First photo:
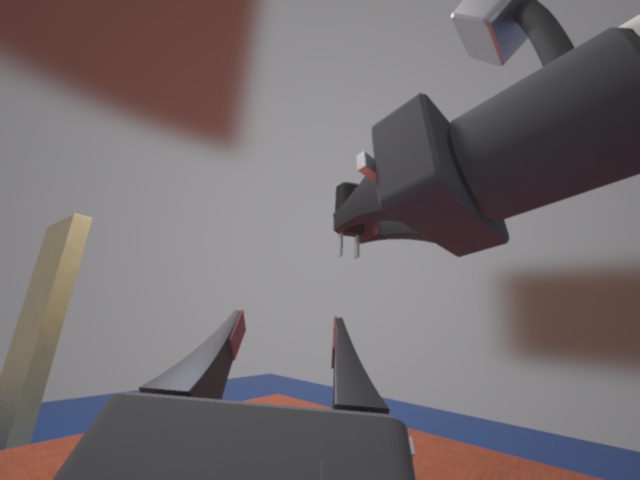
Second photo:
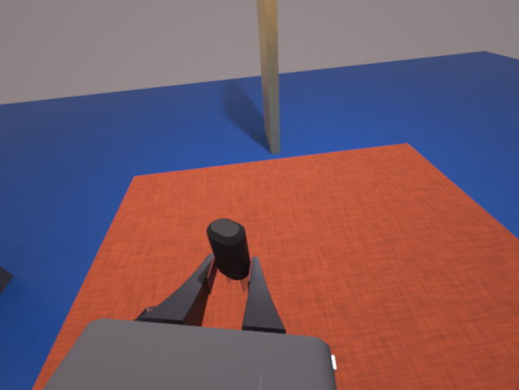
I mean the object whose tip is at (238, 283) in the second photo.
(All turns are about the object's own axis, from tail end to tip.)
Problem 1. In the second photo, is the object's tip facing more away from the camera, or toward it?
away

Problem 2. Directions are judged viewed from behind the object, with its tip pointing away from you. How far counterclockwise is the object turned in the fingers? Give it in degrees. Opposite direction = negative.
-28
